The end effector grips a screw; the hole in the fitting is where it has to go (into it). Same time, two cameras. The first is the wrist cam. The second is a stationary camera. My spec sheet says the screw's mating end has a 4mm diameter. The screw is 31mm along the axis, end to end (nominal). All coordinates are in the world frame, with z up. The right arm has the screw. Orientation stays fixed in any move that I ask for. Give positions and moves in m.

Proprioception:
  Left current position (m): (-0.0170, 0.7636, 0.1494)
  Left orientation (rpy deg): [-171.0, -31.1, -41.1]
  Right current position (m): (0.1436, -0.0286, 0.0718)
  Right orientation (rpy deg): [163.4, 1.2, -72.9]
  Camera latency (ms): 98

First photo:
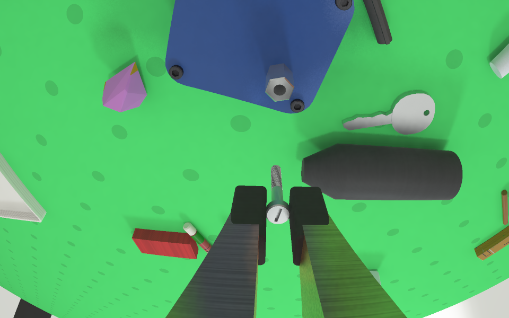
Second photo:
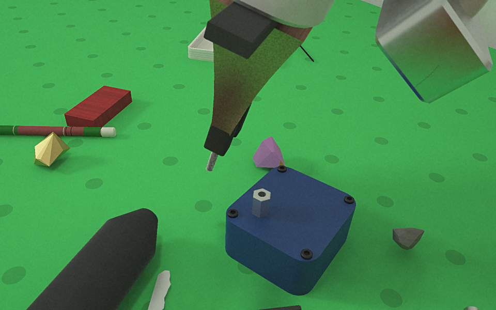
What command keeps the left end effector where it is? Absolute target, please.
(-0.0170, 0.7636, 0.1494)
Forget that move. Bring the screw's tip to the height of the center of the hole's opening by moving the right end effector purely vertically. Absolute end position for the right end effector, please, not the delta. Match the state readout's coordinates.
(0.1436, -0.0286, 0.0638)
